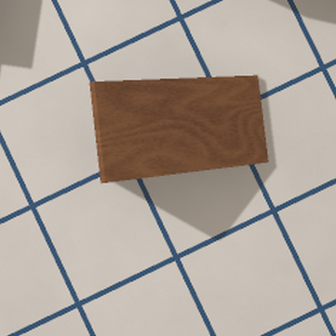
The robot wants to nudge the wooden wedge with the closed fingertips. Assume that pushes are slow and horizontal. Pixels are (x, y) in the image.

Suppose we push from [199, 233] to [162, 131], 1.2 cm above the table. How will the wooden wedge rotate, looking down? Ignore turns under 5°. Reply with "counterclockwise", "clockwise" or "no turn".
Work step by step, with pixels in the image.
In the image, it goes mostly up.
The center of mass is at [161, 129].
The push's line passes through the center of mass.
Pushing up, through the center of mass, slides it with almost no turn.
Answer: no turn
